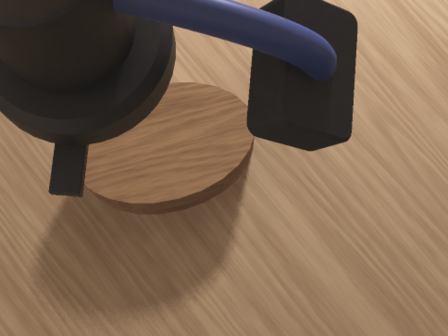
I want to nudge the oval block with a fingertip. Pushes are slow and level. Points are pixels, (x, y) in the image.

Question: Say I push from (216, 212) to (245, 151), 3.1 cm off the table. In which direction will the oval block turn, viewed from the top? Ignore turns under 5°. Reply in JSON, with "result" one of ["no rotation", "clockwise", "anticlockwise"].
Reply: {"result": "anticlockwise"}
